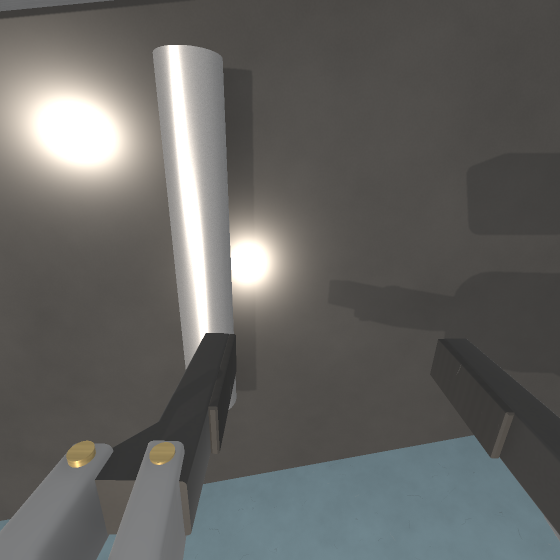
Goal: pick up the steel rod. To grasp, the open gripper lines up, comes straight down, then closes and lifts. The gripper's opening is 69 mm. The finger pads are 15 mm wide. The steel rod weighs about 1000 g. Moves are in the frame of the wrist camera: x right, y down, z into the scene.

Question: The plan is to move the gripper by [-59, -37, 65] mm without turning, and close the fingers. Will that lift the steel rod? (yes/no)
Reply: yes

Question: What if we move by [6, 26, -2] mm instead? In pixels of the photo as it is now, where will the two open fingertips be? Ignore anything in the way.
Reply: [252, 429] and [453, 432]

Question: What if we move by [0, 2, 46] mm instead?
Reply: [249, 334] and [388, 337]
